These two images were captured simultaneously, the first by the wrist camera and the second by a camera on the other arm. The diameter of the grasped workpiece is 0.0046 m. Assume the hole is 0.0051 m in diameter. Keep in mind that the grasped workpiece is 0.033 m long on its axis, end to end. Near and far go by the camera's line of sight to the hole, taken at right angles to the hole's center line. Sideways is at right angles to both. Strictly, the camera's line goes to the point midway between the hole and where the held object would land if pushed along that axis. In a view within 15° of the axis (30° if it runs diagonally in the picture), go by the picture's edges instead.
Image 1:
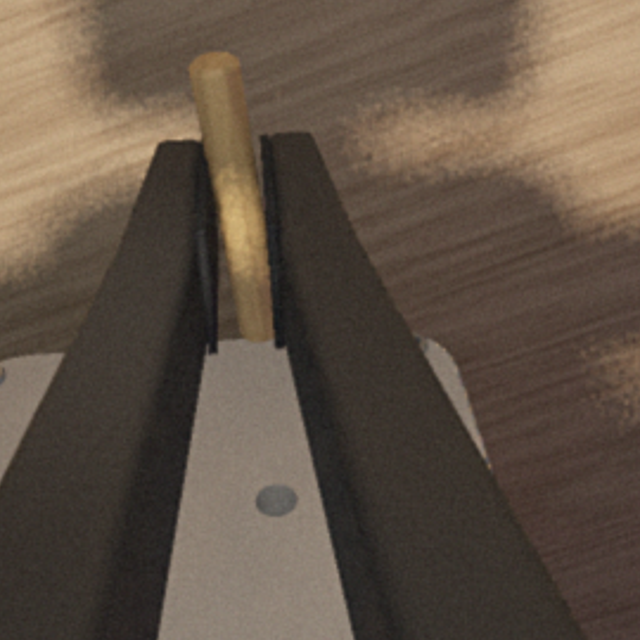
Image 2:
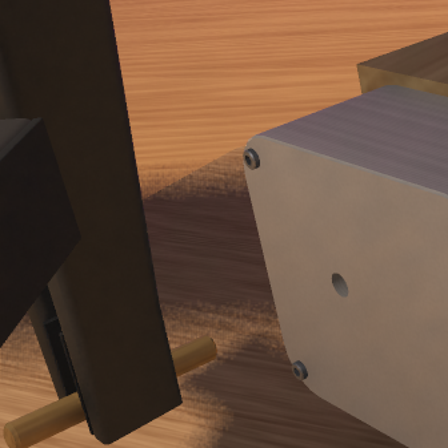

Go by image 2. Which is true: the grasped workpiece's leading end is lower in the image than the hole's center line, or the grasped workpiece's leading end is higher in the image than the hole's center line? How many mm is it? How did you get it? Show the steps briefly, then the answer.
Tip at [210, 346], hole at [339, 285]
Gap along the axis ≈ 26.3 mm
Pushed straight in, it lands at [339, 278]
Its miss has a component of 5.9 px toward the top of the picture
Scale that way ≈ 5.28 px/mm
Offset = 5.9 / 5.28 = 1.1 mm
Answer: higher, 1.1 mm
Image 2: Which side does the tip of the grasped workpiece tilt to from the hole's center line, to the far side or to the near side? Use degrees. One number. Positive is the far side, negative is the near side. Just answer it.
7
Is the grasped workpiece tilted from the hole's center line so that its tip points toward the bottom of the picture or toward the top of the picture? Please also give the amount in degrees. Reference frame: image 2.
down, 3°
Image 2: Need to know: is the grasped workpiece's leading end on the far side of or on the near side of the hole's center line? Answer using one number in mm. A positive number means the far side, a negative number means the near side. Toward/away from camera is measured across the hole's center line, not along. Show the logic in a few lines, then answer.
Image 2: tip at [210, 346], hole at [339, 285]
Image 1: tip at [261, 330], hole at [276, 500]
Let g be the gap along the axis, d the offset away from image 2's camera, and s the offset downward in image 2
s ≈ -1.1 mm
In image 2 it looks 23.0 mm out along the axis: 0.89 g + 0.45 d = 23.0
In image 1 it looks -0.3 mm across the axis (right is positive): 0.87 d - 0.5 s = -0.3
Solving: g = 26.3 mm, d = -1.0 mm
Answer: -1.0
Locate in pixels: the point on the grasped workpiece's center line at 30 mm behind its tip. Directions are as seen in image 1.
[217, 85]
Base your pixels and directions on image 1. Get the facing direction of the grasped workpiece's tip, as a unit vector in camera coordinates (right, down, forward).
[0.11, 0.84, 0.53]
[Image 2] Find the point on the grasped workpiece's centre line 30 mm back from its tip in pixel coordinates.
[27, 430]
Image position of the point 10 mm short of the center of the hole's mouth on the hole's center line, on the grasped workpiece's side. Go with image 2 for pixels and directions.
[294, 309]
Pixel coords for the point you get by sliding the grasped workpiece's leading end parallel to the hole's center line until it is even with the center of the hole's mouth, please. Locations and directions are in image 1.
[274, 509]
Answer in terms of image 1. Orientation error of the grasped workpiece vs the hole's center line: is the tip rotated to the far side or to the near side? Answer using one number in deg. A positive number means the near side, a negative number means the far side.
-6
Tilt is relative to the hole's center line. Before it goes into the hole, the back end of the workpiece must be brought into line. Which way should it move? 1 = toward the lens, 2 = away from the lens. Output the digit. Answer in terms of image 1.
2
